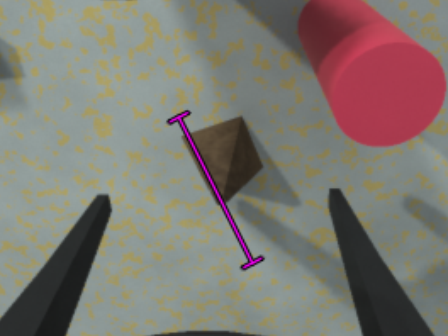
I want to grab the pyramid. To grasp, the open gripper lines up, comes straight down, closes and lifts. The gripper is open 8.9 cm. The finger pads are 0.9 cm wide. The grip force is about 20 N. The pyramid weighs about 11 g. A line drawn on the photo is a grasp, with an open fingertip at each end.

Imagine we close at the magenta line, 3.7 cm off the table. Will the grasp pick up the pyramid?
Yes.
